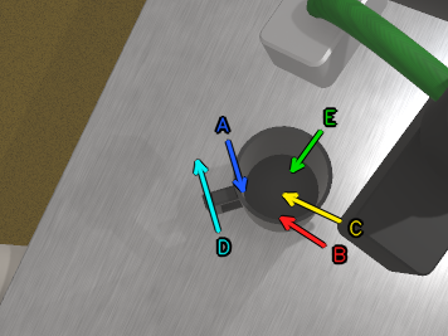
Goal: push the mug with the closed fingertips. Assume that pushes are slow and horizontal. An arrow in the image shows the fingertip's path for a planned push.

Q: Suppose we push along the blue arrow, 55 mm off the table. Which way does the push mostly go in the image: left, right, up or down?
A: down

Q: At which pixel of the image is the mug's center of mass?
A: [275, 187]

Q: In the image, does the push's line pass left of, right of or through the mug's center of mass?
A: Left of it

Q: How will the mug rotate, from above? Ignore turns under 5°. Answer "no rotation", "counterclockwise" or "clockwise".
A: counterclockwise
